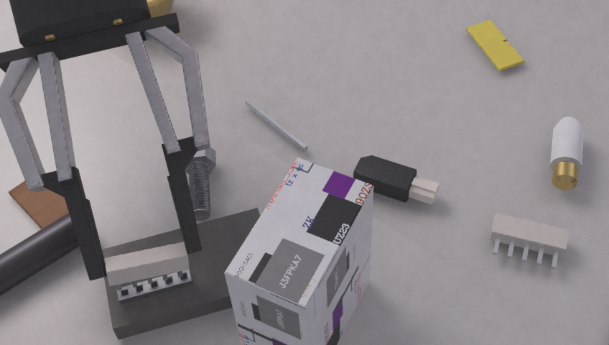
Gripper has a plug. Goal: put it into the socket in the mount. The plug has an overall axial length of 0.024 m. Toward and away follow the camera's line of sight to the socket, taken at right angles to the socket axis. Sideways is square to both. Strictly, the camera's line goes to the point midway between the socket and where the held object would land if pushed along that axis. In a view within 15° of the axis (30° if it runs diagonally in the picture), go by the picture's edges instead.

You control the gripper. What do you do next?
Swing the plug's upper end 6° to the left, pivoting on its bottom. Move the plug 1.5 mm to the right. Then slide it straight in.
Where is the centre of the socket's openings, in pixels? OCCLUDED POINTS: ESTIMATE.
(154, 284)
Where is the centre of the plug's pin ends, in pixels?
(150, 281)
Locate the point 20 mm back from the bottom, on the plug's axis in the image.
(146, 261)
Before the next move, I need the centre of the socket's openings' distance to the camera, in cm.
44.1 cm
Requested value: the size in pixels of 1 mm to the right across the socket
1.9
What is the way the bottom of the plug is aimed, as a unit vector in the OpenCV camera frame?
[-0.06, 0.63, 0.77]
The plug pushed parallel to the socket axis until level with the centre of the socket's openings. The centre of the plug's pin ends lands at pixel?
(151, 284)
